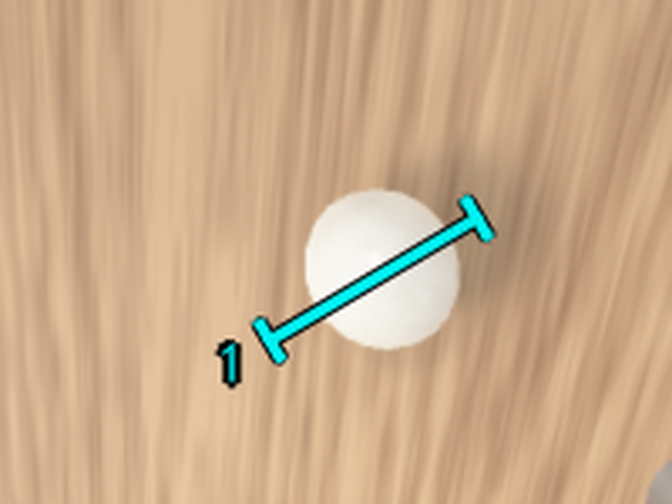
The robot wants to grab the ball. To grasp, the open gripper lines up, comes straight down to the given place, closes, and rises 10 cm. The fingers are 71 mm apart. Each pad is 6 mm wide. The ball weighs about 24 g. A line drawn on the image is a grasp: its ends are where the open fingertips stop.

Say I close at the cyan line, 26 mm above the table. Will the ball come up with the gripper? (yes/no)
yes
